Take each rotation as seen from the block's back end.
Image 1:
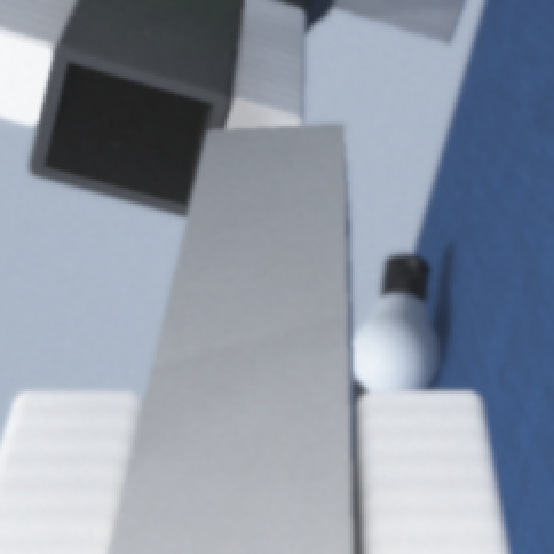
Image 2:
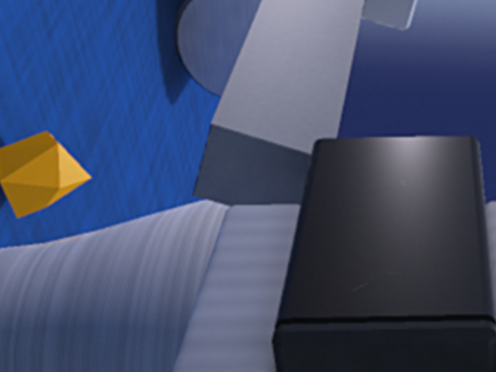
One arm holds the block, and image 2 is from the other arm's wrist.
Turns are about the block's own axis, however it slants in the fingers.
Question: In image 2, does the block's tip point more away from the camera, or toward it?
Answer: Toward

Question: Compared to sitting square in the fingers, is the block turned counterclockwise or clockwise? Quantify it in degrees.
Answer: 4° counterclockwise

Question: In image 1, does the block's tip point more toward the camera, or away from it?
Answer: Away

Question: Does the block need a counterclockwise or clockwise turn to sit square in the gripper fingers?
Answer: Clockwise
